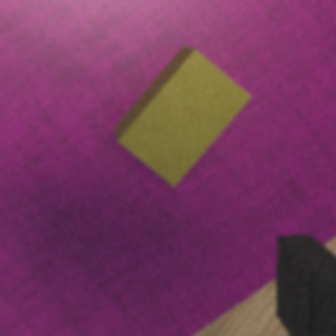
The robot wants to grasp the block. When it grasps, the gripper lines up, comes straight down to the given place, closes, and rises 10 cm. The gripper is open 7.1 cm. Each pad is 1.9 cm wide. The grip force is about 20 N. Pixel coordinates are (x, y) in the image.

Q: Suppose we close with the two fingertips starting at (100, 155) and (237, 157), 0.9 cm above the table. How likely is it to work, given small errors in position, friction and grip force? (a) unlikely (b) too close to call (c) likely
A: b
